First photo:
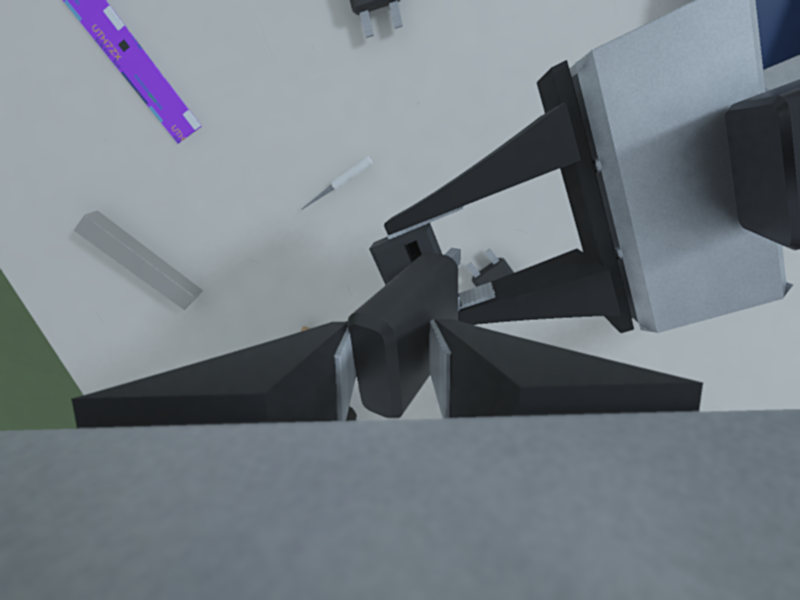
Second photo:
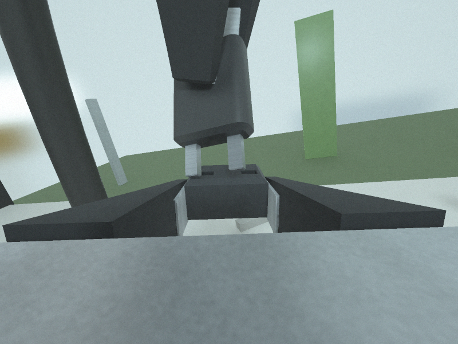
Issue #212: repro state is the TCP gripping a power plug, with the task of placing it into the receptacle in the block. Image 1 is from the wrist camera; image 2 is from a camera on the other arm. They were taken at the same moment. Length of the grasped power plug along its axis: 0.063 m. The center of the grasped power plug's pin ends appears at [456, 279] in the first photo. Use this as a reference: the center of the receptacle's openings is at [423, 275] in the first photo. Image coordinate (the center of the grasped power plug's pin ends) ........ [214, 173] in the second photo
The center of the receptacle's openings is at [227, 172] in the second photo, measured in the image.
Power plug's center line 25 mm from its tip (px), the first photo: [430, 308]
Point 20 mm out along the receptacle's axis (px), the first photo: [424, 288]
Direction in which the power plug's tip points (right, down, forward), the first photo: [0.50, -0.47, 0.73]
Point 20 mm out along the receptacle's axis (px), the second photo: [226, 133]
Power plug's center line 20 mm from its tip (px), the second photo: [212, 131]
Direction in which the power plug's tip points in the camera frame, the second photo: [0.06, 0.97, -0.22]
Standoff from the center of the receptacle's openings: 3.8 mm
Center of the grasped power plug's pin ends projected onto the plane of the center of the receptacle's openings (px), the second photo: [214, 181]
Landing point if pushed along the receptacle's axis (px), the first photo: [455, 276]
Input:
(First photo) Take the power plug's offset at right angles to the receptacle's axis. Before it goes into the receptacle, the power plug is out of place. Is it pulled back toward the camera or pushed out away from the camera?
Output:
Pushed out
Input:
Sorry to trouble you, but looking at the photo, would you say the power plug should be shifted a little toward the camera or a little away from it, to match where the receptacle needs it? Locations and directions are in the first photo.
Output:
toward
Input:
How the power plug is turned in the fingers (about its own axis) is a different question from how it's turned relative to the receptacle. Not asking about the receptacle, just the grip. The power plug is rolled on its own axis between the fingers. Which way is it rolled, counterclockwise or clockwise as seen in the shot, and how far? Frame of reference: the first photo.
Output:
Counterclockwise, 4°
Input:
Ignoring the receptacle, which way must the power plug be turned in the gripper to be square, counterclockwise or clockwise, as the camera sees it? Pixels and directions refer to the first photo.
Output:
It must be turned clockwise in the gripper.
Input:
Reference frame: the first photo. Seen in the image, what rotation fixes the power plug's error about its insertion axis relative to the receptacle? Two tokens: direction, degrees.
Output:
anticlockwise 23
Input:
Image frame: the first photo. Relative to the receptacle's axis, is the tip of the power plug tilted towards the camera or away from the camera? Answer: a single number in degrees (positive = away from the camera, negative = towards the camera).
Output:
-7
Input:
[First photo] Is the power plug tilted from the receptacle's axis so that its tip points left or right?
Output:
Right
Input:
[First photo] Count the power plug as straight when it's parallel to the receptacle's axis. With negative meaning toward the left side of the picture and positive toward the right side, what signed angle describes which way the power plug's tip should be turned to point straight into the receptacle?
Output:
-30°
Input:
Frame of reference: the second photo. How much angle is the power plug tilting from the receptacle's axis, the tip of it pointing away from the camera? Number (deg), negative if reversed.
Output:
-30
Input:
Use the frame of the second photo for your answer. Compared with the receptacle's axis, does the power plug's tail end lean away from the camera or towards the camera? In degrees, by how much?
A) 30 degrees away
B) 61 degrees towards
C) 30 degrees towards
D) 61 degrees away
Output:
A
